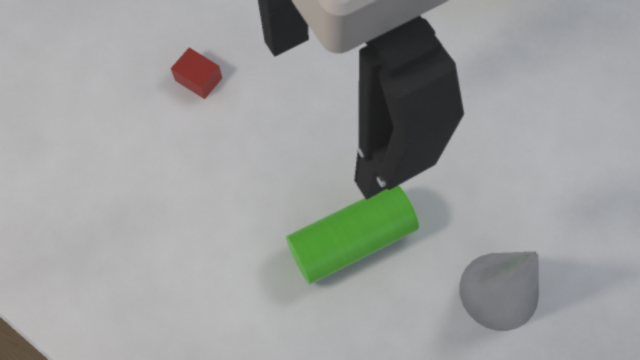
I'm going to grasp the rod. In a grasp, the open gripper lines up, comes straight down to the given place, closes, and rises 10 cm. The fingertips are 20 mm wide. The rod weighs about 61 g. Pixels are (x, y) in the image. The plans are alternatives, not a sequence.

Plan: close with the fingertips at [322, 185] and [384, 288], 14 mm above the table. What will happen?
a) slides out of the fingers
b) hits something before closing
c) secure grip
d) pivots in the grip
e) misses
c

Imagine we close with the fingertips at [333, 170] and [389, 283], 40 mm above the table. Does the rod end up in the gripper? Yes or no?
No

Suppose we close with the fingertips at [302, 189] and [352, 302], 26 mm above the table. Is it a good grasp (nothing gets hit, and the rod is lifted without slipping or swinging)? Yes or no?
No

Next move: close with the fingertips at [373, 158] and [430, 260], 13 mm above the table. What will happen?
It's held firmly, and lifts cleanly.

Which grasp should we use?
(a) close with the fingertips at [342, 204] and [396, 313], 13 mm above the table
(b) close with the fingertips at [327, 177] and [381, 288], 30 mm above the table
(a)

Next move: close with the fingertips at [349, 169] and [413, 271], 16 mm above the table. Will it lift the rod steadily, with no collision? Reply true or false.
true
